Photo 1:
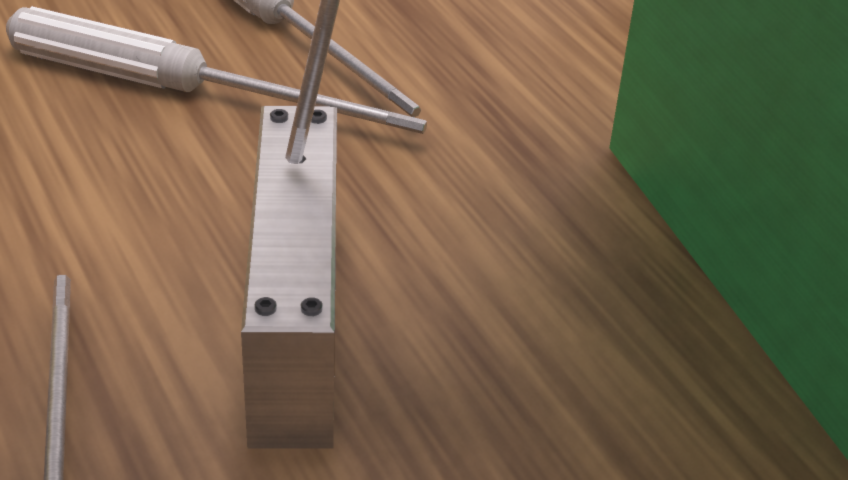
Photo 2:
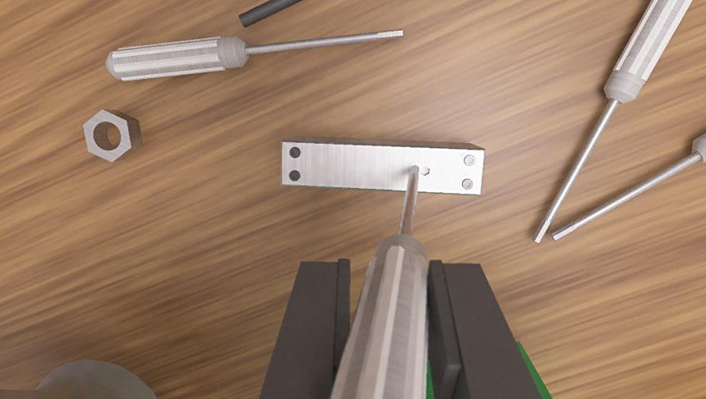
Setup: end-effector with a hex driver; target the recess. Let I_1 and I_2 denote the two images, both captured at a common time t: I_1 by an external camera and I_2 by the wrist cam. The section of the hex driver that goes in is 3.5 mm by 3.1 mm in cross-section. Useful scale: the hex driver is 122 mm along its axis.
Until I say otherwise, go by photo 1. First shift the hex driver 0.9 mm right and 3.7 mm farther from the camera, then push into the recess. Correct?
Not yet. Tilt the hex driver's tail end 11 deg left and 6 deg farther from the camera, pivoting on its tip. Then make that move, and slide it straight in.
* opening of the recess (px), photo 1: x=297, y=158
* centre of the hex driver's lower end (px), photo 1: x=293, y=159
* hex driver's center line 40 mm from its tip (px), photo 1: x=329, y=3
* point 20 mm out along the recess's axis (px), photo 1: x=296, y=78
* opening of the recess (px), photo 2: x=425, y=170
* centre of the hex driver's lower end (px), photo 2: x=415, y=169
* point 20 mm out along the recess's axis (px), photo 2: x=430, y=178
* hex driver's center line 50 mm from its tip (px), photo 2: x=406, y=227
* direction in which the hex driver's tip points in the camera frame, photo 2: [0.17, -0.36, 0.92]
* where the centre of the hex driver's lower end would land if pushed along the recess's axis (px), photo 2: x=414, y=168
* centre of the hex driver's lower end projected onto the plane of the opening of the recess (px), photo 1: x=293, y=169

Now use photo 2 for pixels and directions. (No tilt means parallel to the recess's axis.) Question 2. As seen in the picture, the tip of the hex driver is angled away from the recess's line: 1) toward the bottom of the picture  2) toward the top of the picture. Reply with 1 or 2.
2

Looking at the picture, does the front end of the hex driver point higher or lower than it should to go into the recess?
higher

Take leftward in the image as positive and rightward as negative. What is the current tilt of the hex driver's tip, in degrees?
-6°
